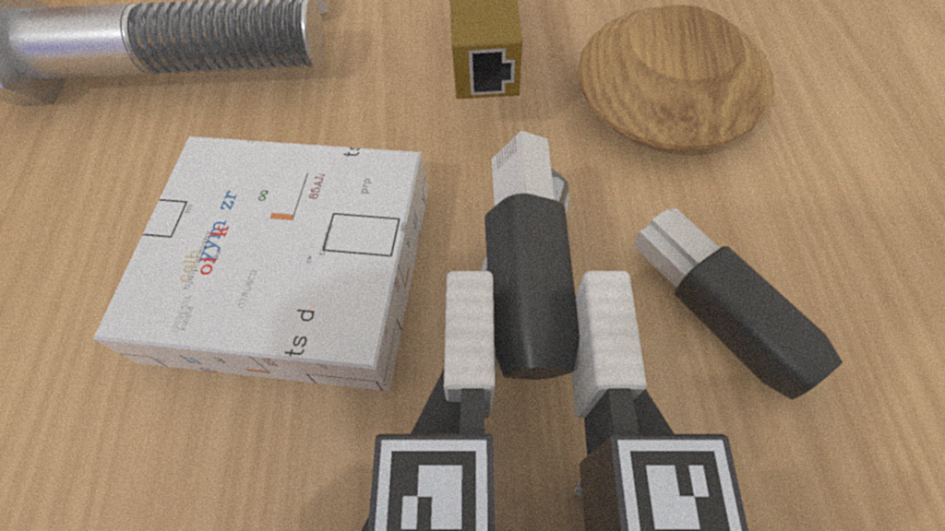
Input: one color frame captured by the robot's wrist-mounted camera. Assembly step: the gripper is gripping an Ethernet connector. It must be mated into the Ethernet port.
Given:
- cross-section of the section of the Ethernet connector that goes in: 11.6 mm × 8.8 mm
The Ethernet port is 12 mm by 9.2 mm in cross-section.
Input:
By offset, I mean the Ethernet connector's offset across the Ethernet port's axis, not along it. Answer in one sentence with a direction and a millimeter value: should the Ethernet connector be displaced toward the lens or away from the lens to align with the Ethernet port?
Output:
It should be displaced 2 mm away from the lens.
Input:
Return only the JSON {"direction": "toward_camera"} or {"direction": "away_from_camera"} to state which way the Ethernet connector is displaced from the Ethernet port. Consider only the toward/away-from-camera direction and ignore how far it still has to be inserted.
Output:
{"direction": "toward_camera"}
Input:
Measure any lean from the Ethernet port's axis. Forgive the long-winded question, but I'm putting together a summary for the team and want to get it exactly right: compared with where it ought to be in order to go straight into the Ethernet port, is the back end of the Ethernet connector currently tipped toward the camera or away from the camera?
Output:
Away
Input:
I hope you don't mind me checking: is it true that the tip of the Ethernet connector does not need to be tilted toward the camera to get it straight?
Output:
Yes
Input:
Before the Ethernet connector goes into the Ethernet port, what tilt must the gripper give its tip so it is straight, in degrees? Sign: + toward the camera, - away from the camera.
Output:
-7°
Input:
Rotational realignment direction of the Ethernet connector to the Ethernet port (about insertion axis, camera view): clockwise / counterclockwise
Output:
counterclockwise
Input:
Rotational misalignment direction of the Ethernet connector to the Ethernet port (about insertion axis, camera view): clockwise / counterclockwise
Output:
clockwise
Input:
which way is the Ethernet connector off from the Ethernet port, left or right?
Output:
right
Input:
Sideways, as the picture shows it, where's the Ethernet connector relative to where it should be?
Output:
Too far right
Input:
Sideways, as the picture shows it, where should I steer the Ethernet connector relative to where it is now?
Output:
Further left
